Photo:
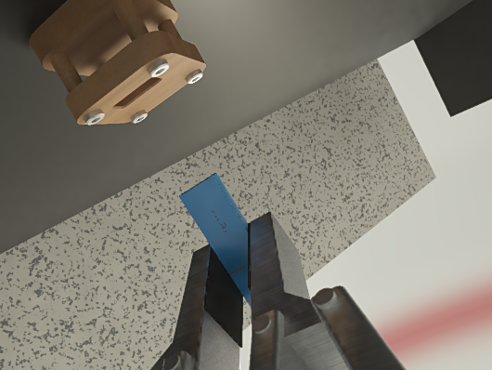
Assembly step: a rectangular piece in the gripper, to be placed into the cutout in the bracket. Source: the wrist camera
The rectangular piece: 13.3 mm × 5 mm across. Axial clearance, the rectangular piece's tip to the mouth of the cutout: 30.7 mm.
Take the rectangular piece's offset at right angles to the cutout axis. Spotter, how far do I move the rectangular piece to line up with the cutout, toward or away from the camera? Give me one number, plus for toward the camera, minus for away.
+6 mm
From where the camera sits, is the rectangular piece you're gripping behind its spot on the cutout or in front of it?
Behind
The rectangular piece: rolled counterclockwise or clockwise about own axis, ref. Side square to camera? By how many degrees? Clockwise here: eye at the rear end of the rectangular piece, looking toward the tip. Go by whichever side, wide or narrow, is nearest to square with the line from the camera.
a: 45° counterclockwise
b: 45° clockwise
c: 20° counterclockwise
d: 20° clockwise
c
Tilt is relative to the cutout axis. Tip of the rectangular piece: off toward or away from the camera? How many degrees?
Toward, 4°
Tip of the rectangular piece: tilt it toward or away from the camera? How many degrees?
Away, 4°
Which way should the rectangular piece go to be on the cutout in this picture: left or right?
left
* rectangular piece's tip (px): [197, 184]
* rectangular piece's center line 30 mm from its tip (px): [247, 262]
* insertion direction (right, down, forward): [-0.50, -0.86, -0.13]
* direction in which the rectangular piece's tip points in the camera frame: [-0.53, -0.83, -0.19]
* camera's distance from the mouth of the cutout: 13.5 cm
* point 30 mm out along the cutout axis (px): [190, 184]
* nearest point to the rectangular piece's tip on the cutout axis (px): [191, 186]
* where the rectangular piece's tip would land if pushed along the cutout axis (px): [145, 95]
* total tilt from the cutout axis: 4°
